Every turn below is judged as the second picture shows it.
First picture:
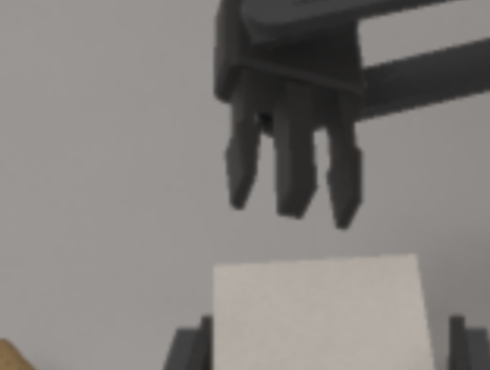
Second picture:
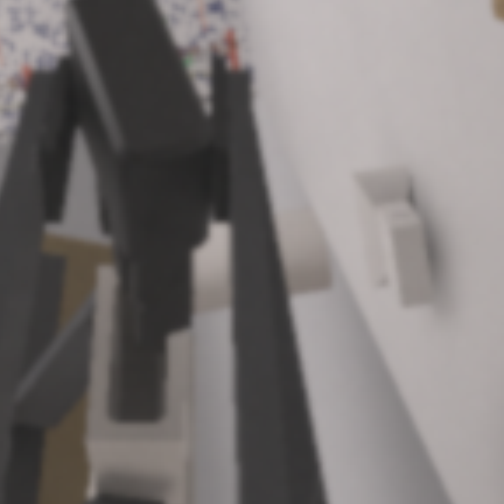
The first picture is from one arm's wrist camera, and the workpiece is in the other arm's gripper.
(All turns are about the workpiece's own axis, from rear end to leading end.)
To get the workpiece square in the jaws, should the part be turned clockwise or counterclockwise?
clockwise
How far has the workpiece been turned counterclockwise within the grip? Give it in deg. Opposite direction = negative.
20
